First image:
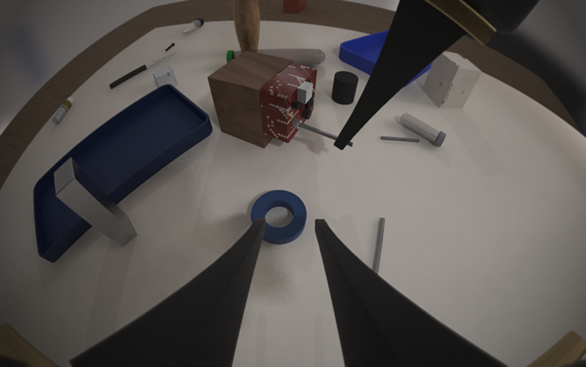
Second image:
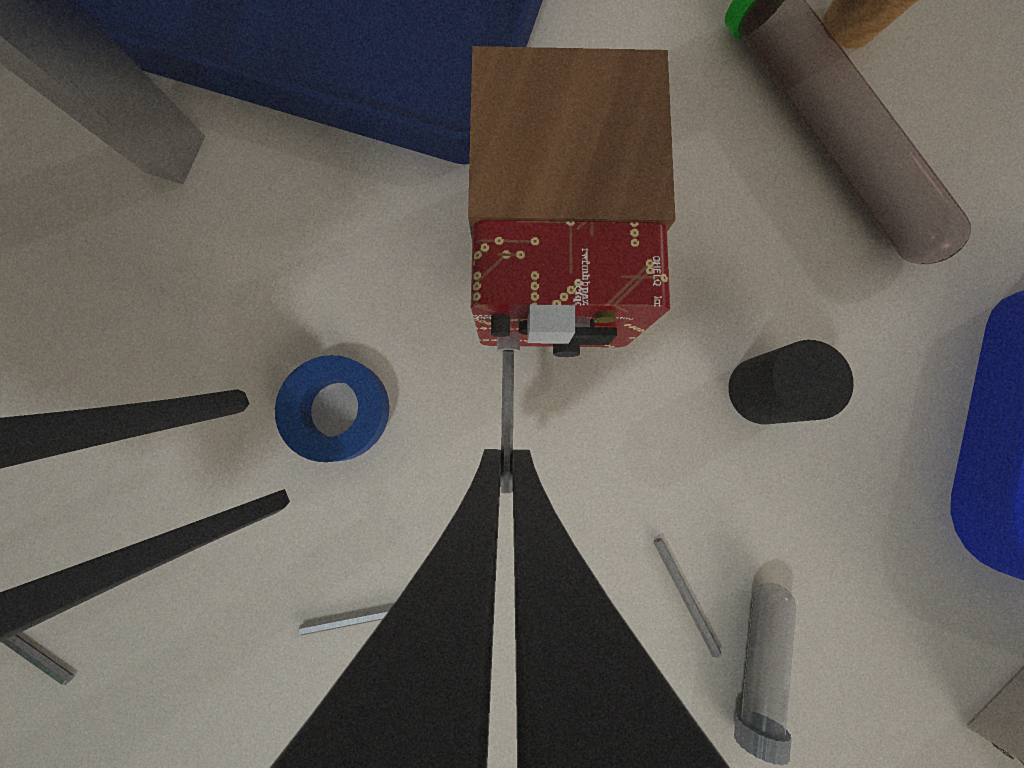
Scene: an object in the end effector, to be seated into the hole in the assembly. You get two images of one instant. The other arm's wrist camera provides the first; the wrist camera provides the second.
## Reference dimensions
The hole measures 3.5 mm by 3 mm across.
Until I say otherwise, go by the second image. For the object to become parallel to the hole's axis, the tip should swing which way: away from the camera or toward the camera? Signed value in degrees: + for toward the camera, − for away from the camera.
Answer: -0.2
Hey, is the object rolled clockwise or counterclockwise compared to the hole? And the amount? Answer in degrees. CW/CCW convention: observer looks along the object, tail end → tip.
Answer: Hard to tell from this view: somewhere between 29.0 deg clockwise and 12.0 deg counterclockwise. A closer look or another angle would help.
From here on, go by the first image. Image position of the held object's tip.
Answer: (299, 124)
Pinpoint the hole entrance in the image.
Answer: (299, 124)
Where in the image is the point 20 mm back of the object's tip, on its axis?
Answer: (326, 134)
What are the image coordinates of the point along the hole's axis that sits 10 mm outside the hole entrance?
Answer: (312, 129)
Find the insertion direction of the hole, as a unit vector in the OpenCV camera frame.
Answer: [-0.89, -0.39, 0.24]
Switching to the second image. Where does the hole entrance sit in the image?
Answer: (508, 351)
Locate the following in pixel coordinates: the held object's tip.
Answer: (508, 351)
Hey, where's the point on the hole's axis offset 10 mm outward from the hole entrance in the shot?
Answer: (507, 386)
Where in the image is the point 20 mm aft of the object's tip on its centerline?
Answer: (507, 422)
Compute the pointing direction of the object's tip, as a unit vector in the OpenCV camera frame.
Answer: [0.01, -0.99, 0.14]
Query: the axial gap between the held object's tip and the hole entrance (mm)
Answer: 0
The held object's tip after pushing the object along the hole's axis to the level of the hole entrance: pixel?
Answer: (508, 351)
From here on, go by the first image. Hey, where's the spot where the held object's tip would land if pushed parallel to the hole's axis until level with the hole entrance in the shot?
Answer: (299, 124)
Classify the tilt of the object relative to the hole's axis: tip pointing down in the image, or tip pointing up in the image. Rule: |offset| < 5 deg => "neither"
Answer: neither
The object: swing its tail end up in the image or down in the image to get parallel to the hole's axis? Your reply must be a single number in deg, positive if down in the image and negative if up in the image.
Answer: -0.3
